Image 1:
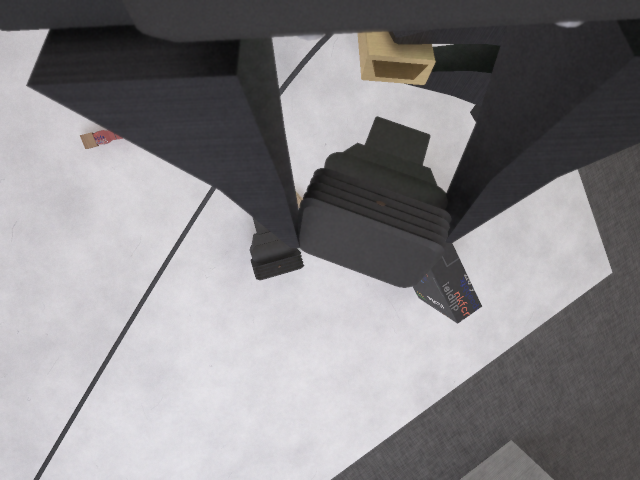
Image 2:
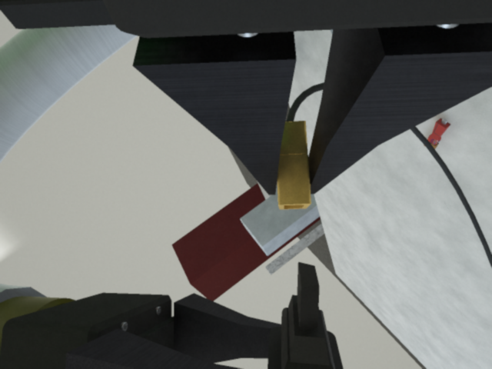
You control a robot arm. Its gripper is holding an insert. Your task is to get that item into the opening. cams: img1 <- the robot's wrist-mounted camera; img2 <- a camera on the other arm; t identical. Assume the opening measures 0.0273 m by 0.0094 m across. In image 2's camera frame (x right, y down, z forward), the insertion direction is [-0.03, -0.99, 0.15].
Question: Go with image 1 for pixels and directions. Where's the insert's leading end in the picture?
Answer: (400, 131)
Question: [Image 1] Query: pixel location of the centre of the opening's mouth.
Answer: (397, 70)
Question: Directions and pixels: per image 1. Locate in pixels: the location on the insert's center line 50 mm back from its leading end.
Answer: (371, 217)
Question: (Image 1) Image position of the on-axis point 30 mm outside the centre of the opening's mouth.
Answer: (404, 119)
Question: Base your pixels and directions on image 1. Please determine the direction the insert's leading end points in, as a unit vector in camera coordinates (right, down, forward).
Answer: [0.33, -0.81, 0.49]
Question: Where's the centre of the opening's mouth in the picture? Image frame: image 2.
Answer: (293, 206)
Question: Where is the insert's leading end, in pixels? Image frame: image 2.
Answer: (308, 274)
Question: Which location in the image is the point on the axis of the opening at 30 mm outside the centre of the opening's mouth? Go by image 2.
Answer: (297, 269)
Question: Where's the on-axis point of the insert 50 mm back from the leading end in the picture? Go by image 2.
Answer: (304, 362)
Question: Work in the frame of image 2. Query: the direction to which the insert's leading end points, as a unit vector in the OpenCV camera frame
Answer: [-0.01, -0.98, -0.21]
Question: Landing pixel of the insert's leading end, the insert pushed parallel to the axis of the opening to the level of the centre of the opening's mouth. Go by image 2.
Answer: (304, 206)
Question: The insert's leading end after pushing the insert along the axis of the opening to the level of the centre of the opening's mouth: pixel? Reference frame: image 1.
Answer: (393, 79)
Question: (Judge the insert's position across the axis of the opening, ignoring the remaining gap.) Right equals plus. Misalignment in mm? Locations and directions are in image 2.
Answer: 5.2 mm
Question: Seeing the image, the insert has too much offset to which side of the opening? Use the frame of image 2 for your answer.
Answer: The right
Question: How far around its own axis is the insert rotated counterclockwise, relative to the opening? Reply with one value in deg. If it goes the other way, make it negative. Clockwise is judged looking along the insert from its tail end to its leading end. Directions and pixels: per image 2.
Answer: 0
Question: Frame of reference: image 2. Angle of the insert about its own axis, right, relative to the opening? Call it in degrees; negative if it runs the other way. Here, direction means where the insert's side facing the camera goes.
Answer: 0
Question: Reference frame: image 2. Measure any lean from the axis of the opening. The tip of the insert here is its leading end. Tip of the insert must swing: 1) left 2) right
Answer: 1
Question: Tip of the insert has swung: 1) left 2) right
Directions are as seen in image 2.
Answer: 2
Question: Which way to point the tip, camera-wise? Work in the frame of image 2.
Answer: Away from the camera.
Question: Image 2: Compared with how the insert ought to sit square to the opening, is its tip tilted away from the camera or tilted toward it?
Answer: Toward it
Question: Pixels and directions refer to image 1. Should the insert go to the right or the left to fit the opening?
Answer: It should go to the right.
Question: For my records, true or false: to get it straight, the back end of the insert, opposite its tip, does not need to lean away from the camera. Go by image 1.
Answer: False
